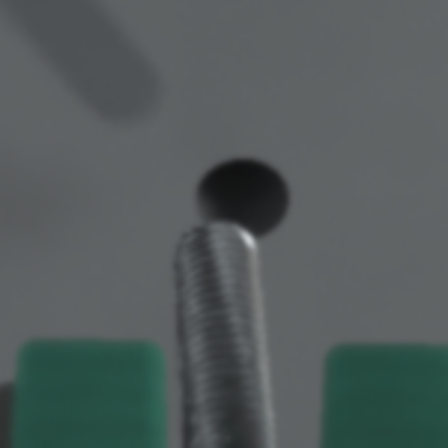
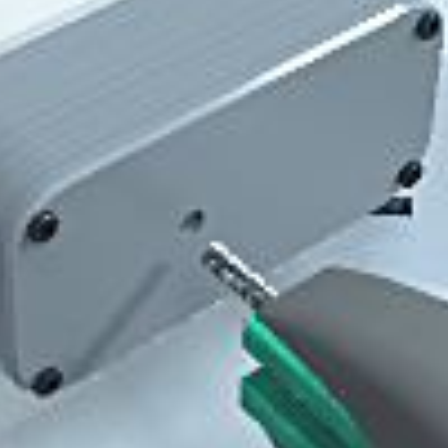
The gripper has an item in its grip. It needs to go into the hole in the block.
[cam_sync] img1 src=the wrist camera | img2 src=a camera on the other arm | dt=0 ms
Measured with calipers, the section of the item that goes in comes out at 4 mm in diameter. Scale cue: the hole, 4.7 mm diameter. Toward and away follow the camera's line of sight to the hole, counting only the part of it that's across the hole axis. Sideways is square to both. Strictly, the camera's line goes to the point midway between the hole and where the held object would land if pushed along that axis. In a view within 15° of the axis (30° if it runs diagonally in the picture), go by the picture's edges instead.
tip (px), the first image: (215, 254)
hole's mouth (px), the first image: (242, 199)
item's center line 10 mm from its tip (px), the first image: (225, 404)
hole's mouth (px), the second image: (192, 224)
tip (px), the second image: (210, 252)
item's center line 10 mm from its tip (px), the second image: (255, 292)
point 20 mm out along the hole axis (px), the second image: (282, 305)
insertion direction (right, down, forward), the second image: [-0.61, -0.47, 0.64]
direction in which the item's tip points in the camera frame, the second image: [-0.61, -0.47, 0.64]
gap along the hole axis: 4.8 mm
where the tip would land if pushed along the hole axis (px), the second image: (189, 233)
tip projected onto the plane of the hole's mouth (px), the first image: (210, 191)

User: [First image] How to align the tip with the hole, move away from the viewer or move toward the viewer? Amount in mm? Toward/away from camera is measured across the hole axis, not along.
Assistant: 0.6 mm away

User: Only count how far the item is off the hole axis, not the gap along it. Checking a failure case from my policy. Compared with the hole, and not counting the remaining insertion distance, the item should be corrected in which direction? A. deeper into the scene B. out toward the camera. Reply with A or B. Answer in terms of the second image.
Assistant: B

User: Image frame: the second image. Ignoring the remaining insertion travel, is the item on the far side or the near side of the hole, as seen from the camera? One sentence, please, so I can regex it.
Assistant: It is on the far side.
